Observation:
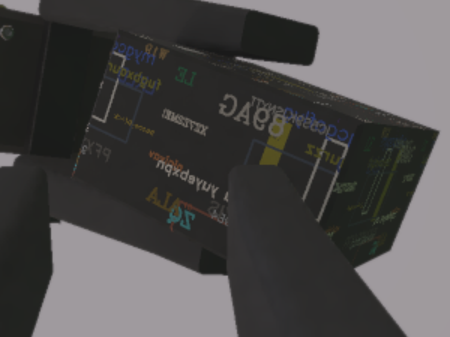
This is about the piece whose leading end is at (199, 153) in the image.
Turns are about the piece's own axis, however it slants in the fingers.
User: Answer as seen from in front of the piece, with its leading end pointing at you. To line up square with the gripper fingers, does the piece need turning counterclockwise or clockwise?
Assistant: counterclockwise
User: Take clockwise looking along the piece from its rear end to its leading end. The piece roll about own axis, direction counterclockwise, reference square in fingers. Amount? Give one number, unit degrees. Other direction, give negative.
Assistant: +10
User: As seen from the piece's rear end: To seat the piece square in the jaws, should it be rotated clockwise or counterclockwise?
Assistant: clockwise
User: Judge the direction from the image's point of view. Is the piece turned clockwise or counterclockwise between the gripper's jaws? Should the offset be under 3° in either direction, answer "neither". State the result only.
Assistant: clockwise
